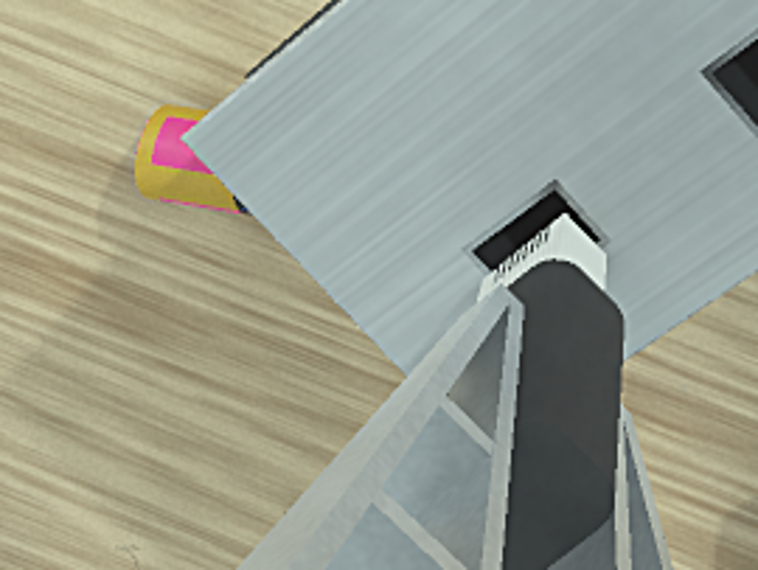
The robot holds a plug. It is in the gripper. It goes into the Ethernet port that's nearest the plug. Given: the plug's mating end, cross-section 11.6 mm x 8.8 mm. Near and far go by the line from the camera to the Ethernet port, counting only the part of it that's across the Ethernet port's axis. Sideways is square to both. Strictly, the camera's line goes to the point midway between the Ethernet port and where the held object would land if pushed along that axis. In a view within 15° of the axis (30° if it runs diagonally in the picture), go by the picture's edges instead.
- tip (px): (545, 266)
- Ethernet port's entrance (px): (535, 245)
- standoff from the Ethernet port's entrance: 1 mm
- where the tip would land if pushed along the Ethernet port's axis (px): (548, 261)
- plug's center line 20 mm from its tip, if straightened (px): (492, 374)

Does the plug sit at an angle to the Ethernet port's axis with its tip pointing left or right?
left

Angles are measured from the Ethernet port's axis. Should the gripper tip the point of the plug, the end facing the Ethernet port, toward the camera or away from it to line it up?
Toward the camera

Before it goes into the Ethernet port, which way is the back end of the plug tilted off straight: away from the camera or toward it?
The back end is tilted 7° toward the camera.

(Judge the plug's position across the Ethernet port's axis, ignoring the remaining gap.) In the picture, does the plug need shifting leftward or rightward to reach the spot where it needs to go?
It needs shifting leftward.

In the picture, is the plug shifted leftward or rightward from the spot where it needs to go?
It's shifted rightward.
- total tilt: 10°
